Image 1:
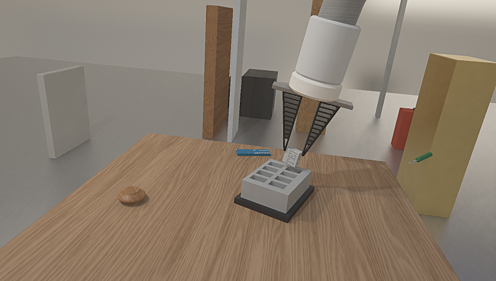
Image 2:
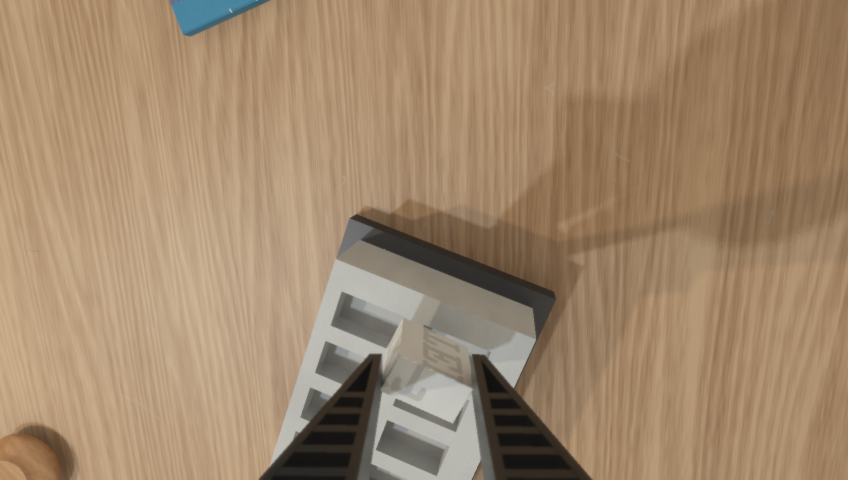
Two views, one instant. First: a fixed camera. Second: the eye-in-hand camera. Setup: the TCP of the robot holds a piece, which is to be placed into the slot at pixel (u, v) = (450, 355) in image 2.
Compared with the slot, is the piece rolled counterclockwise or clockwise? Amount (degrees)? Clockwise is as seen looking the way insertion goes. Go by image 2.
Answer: 7° clockwise

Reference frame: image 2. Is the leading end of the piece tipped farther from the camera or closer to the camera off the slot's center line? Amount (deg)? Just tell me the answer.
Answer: 0°

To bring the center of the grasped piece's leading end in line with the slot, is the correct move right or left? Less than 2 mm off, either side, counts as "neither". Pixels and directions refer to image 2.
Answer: Right

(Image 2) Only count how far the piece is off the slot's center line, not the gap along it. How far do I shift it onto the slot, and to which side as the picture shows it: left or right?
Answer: 8.4 mm to the right

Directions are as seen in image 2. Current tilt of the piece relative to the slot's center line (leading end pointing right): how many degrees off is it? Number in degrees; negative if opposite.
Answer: -9

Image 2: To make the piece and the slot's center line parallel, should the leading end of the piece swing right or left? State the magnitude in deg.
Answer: 9° right

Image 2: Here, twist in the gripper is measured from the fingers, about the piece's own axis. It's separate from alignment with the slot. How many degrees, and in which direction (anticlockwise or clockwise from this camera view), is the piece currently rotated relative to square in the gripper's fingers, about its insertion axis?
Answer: 26°, clockwise

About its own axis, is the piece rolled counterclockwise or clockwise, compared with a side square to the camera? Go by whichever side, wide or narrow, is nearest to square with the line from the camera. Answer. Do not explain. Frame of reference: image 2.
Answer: Clockwise

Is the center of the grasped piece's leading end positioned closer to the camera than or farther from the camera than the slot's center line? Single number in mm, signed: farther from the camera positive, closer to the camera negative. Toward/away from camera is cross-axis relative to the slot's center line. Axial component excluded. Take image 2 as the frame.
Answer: -4.2

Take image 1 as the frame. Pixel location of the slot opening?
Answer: [293, 170]

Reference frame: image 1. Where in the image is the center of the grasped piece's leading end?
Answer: [290, 163]

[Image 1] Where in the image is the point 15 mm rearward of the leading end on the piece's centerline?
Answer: [292, 155]

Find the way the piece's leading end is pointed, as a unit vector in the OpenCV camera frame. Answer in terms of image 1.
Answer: [-0.22, 0.88, 0.42]

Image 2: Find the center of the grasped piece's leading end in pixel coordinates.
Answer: [426, 347]

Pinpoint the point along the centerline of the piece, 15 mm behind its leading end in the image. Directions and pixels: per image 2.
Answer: [426, 371]

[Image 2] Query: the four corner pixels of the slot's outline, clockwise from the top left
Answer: [424, 324], [491, 351], [476, 385], [410, 358]

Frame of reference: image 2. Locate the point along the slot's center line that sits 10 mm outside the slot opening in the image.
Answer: [446, 368]

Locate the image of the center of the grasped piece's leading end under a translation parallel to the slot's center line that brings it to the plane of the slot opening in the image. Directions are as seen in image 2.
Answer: [430, 337]

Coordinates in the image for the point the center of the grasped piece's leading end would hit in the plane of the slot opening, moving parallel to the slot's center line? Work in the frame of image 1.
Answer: [289, 167]

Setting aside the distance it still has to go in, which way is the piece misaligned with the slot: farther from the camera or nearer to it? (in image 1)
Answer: Farther
